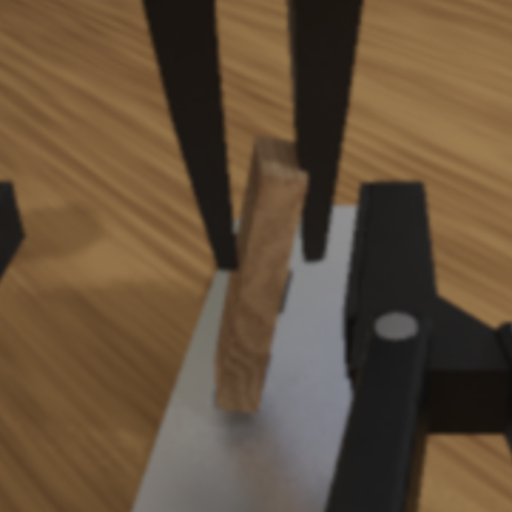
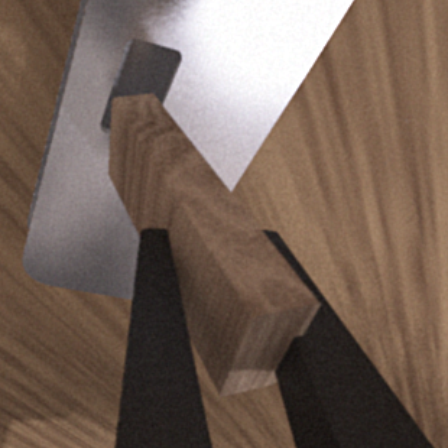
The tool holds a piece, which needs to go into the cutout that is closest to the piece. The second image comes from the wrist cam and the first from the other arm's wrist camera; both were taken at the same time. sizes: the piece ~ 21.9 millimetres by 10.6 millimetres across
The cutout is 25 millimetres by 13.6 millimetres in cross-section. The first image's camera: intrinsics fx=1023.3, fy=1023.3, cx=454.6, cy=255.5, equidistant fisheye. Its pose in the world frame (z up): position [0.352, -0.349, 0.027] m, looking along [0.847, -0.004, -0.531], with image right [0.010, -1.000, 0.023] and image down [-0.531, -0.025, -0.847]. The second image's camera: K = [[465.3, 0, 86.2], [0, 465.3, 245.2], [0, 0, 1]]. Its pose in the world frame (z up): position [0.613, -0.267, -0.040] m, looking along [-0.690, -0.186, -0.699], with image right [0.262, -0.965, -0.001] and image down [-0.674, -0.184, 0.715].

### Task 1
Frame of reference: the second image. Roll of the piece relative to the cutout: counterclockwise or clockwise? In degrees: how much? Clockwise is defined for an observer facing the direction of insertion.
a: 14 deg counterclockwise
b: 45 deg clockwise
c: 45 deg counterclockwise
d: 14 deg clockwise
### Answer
a
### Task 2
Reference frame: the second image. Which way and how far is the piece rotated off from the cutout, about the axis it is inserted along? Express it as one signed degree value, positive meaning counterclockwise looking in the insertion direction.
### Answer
+14°
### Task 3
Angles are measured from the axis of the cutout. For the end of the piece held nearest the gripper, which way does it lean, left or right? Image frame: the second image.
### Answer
right
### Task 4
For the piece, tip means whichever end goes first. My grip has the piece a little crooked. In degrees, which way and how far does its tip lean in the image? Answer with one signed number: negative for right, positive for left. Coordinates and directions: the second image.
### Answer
15°
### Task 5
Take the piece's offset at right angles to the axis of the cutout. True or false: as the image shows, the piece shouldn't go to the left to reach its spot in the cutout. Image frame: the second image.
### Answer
True
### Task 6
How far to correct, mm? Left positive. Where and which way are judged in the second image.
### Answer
-3.5 mm
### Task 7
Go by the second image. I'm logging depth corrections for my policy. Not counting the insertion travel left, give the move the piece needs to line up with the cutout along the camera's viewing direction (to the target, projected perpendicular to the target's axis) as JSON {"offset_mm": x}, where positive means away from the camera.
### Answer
{"offset_mm": -8.3}
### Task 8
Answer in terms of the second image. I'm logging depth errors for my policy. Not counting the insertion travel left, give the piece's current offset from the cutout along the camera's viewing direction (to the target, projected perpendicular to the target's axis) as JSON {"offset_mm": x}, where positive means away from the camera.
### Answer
{"offset_mm": 8.3}
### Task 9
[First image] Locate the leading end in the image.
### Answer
[235, 385]
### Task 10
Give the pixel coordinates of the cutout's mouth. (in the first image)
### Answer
[241, 378]
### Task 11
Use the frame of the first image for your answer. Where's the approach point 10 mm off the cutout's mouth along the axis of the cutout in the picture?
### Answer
[237, 349]
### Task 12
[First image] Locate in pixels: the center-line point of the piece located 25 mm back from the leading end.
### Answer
[250, 304]
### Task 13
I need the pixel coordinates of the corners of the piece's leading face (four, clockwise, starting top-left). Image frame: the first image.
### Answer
[213, 359], [252, 362], [258, 413], [217, 409]
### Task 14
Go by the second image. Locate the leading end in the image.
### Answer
[130, 136]
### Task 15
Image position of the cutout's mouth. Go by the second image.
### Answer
[138, 94]
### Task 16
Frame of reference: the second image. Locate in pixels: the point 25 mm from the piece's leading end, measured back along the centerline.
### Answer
[167, 196]
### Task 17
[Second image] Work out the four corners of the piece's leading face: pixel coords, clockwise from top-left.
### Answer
[112, 97], [155, 93], [145, 170], [107, 175]
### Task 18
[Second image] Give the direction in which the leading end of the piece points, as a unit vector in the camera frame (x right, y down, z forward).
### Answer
[-0.25, -0.67, 0.70]
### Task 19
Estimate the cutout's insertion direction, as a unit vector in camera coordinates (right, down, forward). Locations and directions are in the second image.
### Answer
[0.00, -0.72, 0.70]
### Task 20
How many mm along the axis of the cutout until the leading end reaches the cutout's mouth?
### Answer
5.1 mm
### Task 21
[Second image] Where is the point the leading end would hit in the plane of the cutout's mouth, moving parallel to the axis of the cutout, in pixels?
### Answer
[128, 125]
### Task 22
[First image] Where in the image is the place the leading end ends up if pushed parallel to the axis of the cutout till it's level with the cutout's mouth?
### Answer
[237, 400]
